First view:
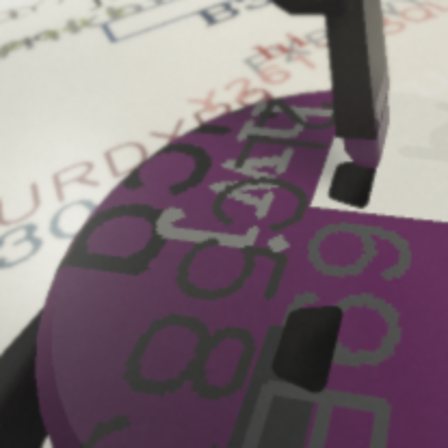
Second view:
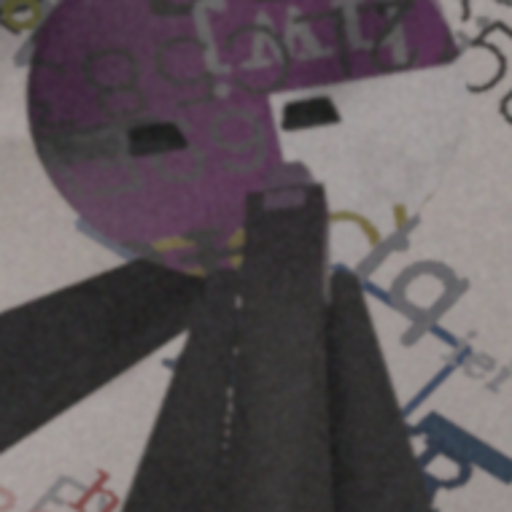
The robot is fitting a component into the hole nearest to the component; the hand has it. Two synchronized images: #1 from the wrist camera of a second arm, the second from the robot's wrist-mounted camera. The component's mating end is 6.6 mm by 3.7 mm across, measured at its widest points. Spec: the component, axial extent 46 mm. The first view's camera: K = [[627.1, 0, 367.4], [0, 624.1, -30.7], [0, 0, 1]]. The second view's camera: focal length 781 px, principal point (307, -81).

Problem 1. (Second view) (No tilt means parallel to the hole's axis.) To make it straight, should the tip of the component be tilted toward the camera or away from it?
The tip should be tilted 3° toward the camera.
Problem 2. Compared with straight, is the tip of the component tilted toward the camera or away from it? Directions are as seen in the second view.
The tip is tilted 3° away from the camera.
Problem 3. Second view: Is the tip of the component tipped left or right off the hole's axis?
Right
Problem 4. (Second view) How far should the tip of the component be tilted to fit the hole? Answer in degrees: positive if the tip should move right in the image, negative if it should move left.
-2°
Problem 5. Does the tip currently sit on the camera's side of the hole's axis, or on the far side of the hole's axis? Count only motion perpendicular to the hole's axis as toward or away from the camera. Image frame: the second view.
Far side
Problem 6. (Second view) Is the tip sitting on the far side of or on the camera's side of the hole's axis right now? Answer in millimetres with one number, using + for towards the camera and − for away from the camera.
-2.7
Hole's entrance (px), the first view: (352, 181)
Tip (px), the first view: (368, 152)
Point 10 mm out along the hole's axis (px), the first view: (350, 102)
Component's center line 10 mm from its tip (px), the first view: (360, 64)
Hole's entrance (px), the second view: (309, 113)
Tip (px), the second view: (288, 171)
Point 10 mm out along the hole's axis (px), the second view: (313, 172)
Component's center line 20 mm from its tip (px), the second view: (284, 317)
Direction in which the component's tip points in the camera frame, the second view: [-0.01, -0.35, 0.94]
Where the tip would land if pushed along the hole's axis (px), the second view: (287, 133)
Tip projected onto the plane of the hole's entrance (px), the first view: (369, 204)
